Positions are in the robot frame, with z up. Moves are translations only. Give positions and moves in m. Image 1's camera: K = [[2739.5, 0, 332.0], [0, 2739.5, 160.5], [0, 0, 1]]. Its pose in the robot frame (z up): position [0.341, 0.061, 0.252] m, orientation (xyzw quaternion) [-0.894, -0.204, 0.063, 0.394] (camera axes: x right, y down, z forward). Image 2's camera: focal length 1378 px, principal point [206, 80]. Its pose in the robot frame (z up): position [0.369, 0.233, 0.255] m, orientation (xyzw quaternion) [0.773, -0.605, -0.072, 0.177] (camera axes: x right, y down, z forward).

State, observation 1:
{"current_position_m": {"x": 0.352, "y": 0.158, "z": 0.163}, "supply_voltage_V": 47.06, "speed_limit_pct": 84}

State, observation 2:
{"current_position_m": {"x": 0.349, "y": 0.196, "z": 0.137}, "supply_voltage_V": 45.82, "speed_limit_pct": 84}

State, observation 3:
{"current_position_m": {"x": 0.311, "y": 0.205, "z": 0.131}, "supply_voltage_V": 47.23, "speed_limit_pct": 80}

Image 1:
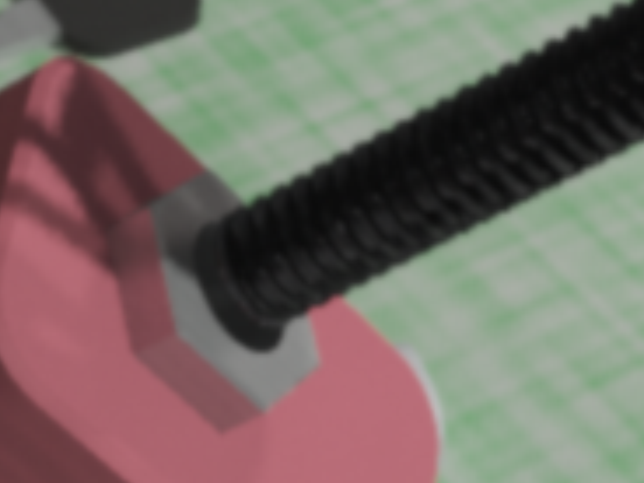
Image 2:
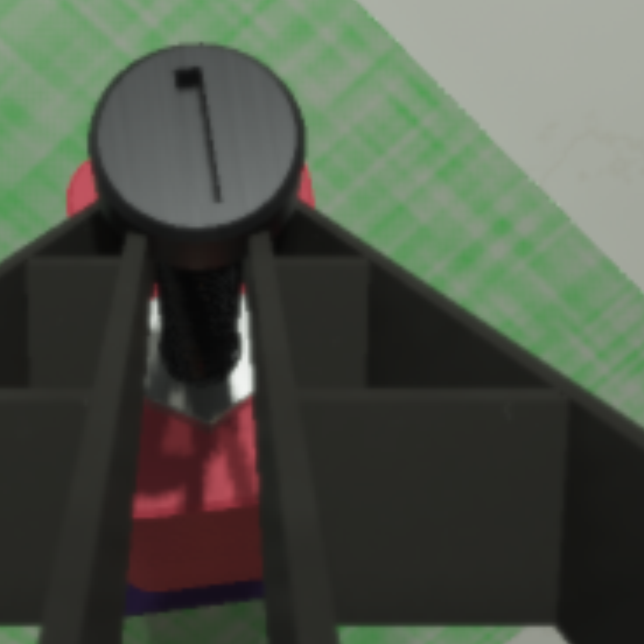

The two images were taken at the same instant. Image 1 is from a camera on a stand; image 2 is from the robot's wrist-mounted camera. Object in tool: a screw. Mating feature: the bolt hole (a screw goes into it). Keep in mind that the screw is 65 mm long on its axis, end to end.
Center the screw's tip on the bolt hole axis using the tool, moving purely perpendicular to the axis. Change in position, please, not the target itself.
{"x": 0.000, "y": 0.000, "z": -0.001}
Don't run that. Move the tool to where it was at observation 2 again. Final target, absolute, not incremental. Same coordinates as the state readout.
{"x": 0.349, "y": 0.196, "z": 0.137}
